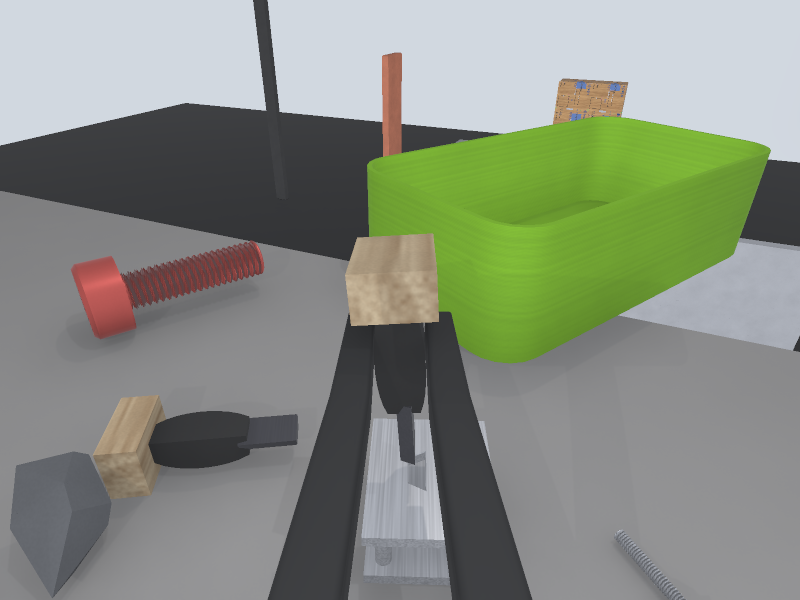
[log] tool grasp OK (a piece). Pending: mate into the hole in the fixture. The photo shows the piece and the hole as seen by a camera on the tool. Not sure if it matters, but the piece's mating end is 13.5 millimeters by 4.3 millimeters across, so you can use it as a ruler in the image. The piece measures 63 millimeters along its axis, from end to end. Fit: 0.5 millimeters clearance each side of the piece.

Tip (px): (408, 450)
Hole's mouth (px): (416, 469)
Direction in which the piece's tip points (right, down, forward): [0.07, 0.91, 0.41]
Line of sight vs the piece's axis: 50°
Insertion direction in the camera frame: [0.00, 0.86, 0.51]
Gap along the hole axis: 9.2 mm
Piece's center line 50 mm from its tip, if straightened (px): (410, 307)
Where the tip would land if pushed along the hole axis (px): (407, 471)

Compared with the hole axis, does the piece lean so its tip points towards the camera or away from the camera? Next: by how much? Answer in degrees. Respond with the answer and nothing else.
Towards, 6°

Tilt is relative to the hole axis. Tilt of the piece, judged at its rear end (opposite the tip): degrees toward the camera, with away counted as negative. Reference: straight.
-6°

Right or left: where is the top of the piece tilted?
left

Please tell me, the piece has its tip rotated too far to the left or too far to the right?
Too far to the right.

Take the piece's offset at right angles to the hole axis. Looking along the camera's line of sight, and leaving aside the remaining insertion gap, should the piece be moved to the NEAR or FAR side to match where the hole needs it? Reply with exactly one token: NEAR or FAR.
FAR

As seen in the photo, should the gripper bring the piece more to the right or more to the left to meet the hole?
It should bring it more to the right.
